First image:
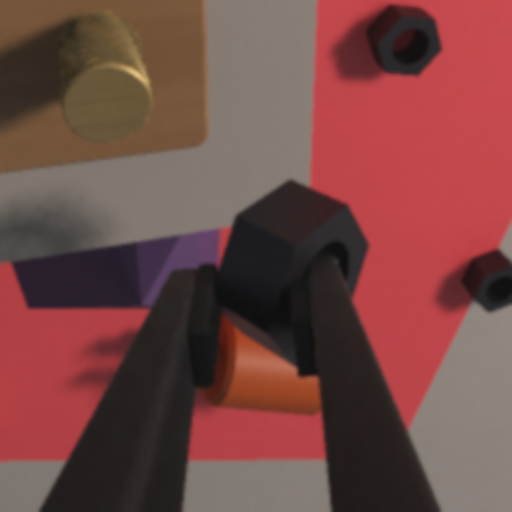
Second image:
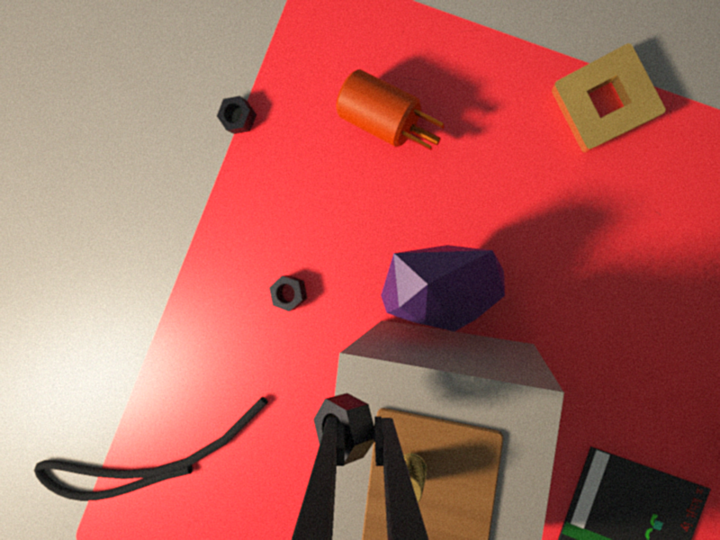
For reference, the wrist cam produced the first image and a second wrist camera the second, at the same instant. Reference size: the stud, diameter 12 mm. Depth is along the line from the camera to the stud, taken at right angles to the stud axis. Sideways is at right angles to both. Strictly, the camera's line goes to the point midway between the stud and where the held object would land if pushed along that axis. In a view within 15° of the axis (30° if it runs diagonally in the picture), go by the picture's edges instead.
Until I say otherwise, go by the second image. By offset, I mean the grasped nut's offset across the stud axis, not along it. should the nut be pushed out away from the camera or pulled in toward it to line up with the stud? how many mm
pushed out away from the camera, 17 mm

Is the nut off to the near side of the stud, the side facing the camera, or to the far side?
near

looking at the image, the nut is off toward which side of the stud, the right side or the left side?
the left side

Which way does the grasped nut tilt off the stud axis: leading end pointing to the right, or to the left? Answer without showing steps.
Right

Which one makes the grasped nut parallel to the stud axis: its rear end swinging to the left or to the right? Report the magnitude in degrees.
Right, 31.6°
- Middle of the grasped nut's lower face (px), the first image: (263, 254)
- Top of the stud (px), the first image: (108, 105)
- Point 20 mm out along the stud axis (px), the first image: (121, 197)
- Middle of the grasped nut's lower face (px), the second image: (355, 424)
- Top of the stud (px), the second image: (405, 491)
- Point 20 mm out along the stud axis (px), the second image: (396, 523)
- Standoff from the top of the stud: 6 mm
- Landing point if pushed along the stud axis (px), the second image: (360, 418)
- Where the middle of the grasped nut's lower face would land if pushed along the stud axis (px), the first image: (253, 226)
